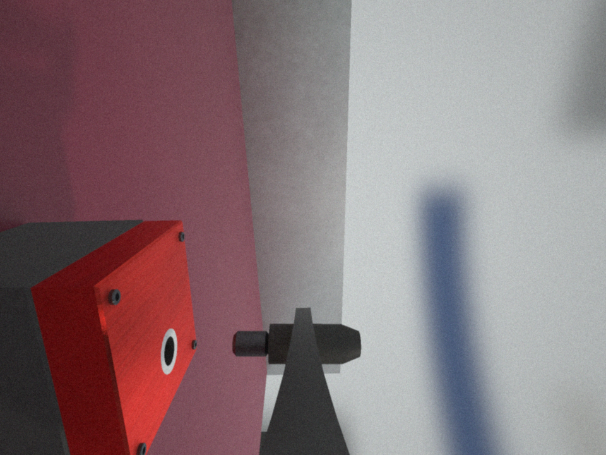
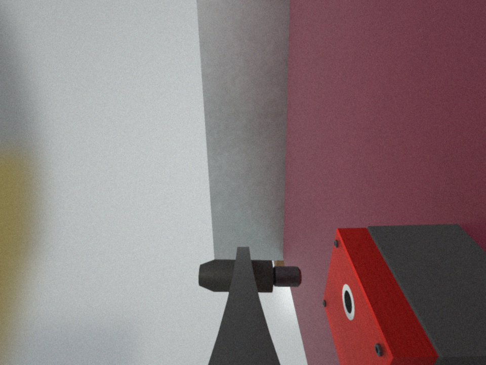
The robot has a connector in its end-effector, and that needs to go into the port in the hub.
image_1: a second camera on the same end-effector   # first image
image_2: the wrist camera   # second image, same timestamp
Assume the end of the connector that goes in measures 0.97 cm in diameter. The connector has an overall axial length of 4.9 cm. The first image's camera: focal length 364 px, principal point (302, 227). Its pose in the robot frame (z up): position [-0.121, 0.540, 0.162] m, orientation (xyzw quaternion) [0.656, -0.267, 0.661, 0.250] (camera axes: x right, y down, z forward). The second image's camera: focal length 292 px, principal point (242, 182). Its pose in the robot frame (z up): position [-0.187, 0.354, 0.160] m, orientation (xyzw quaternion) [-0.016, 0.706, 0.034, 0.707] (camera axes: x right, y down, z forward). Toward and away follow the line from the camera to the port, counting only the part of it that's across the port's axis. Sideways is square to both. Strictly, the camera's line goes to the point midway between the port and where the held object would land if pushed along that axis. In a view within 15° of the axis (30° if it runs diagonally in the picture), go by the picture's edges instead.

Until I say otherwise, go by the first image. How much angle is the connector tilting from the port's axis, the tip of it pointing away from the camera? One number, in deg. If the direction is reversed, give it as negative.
-2

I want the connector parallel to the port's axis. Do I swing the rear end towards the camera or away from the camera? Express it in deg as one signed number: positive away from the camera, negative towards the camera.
-2

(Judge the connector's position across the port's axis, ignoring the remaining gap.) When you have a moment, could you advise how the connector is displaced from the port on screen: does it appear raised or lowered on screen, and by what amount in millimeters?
Raised, 2.1 mm

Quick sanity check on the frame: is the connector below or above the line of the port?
Above

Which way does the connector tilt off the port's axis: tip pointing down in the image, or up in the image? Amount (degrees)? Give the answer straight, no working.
1° up

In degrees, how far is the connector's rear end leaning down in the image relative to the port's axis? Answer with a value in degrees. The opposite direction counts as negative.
1

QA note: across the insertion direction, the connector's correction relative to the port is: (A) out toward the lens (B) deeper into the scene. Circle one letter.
A
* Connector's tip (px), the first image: (233, 343)
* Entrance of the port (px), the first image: (169, 351)
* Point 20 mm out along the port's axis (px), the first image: (225, 349)
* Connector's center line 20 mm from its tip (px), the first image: (284, 343)
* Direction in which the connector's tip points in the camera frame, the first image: [-1.00, -0.01, -0.02]
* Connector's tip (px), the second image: (300, 276)
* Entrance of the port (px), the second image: (348, 301)
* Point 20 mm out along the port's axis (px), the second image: (305, 302)
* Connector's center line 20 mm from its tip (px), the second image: (259, 275)
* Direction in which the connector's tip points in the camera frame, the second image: [1.00, 0.02, 0.01]
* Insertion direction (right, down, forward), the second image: [1.00, -0.03, 0.00]
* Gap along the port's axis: 20.7 mm
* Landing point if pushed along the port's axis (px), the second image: (342, 275)
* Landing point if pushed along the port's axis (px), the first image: (180, 344)

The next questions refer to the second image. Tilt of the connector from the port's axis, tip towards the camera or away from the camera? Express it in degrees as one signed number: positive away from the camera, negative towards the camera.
1

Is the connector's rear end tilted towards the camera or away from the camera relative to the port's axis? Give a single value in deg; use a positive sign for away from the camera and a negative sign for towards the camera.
-1
